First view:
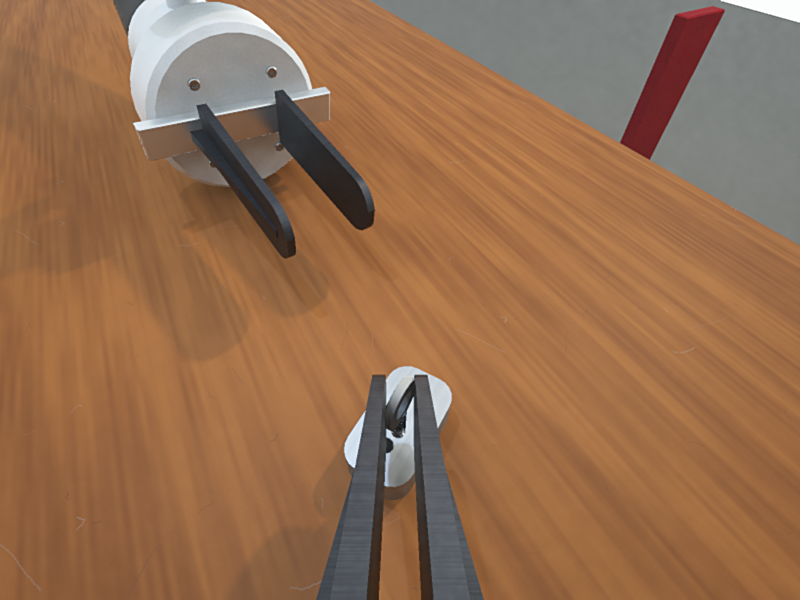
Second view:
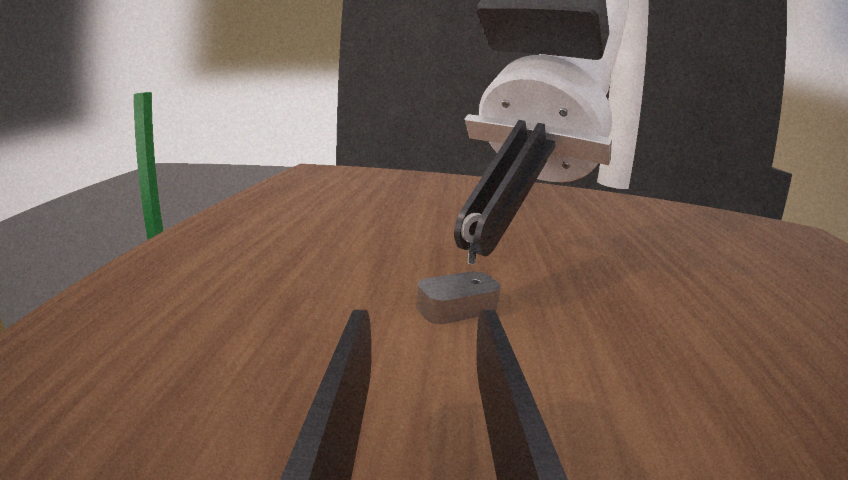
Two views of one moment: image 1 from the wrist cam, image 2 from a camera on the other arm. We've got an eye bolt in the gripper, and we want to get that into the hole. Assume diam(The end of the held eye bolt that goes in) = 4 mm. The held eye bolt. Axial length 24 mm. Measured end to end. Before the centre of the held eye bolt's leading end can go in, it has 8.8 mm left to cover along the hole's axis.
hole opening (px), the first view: [385, 445]
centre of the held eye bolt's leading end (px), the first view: [398, 432]
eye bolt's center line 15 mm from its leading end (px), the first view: [399, 406]
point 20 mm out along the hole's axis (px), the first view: [384, 414]
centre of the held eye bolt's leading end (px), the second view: [471, 262]
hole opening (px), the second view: [475, 281]
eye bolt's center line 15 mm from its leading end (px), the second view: [474, 232]
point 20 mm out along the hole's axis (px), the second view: [480, 242]
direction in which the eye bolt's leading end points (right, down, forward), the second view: [-0.05, 0.94, 0.35]
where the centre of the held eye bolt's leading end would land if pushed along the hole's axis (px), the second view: [469, 279]
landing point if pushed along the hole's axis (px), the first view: [398, 444]

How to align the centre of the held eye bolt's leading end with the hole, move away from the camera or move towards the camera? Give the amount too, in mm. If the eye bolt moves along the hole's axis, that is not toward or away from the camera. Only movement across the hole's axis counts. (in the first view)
0.1 mm towards

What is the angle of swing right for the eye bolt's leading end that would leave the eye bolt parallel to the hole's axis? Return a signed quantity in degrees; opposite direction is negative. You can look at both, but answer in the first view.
1

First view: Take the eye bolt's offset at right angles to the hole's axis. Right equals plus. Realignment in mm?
-3.6 mm

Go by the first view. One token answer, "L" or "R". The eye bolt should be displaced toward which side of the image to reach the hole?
L

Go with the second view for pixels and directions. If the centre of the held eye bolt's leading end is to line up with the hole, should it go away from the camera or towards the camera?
towards

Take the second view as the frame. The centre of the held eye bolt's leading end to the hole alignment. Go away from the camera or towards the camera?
towards
